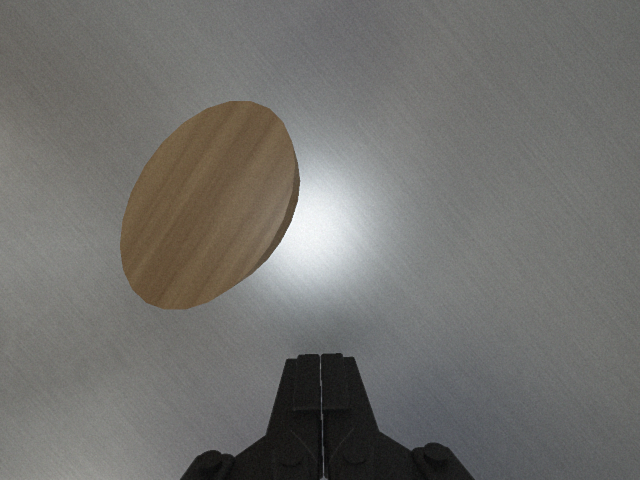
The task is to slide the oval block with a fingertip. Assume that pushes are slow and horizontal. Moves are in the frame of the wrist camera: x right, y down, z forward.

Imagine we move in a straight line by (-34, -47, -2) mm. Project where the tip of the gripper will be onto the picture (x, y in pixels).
(209, 229)

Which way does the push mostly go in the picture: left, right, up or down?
up

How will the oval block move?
It slides, and turns clockwise by about 30° (seen from above).

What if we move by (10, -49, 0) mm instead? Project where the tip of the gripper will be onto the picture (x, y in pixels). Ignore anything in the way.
(355, 221)
